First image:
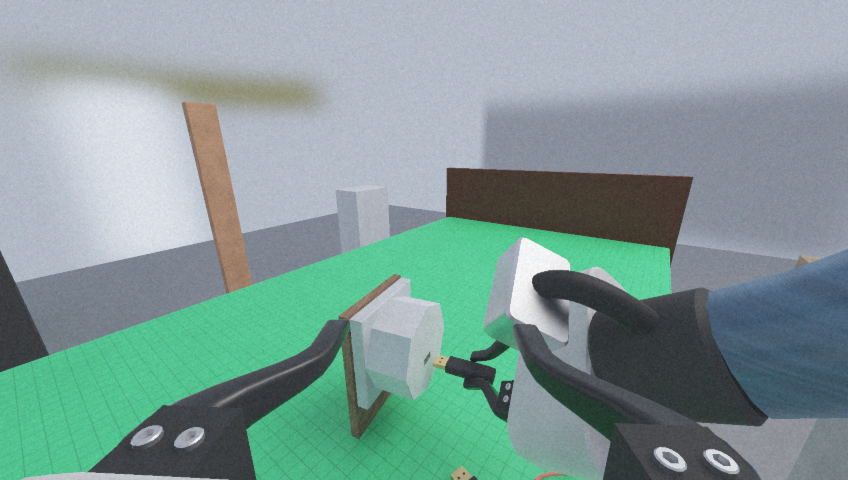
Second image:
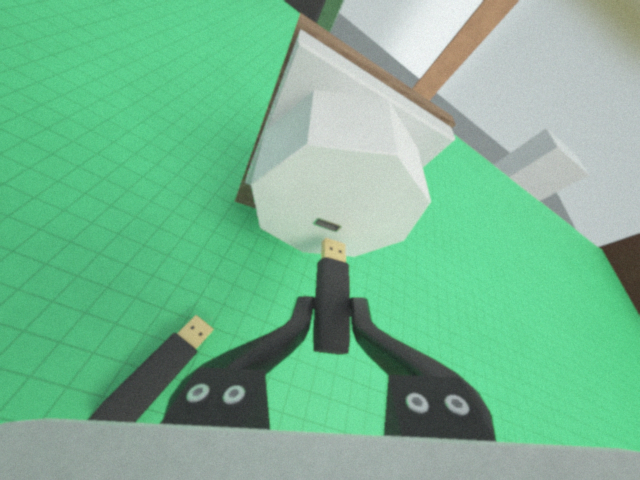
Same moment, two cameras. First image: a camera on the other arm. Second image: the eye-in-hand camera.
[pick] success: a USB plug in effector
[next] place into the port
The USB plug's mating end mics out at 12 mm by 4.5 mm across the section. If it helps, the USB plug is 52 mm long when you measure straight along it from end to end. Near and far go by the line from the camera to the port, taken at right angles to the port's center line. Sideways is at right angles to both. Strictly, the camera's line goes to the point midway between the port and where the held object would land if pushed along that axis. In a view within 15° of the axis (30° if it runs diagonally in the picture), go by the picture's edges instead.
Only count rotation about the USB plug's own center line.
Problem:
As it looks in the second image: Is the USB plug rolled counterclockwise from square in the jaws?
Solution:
No

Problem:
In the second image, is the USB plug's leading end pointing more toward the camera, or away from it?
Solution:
Away
